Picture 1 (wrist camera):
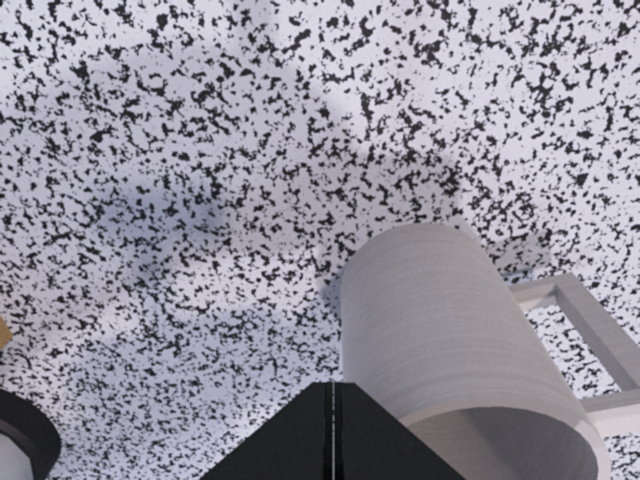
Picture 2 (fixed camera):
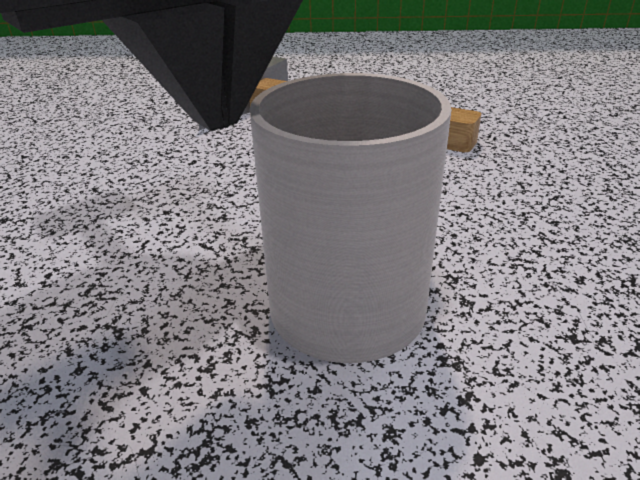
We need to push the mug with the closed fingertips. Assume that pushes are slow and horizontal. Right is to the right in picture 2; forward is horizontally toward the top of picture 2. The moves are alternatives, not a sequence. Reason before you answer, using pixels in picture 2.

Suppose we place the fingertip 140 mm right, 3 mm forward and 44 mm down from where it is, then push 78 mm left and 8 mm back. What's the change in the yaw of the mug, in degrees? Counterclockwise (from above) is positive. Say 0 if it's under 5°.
Center of mass: [355, 222]
Path: [547, 209] to [370, 222]
Looking along the push, its line passes 14 mm left of the center of mass.
Pushing on the left turns it clockwise.
Answer: -52

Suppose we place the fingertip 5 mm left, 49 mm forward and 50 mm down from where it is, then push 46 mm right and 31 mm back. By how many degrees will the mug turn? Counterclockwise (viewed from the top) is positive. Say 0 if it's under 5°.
Center of mass: [355, 222]
Path: [234, 179] to [324, 208]
The line of the push goes through the center of mass.
That leaves almost no lever to turn it.
Answer: 0

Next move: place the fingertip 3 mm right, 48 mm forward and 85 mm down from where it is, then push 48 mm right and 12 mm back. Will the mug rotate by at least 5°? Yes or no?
Center of mass: [355, 222]
Path: [254, 235] to [341, 246]
Looking along the push, its line passes 26 mm left of the center of mass.
Pushing on the left turns it clockwise.
Answer: Yes
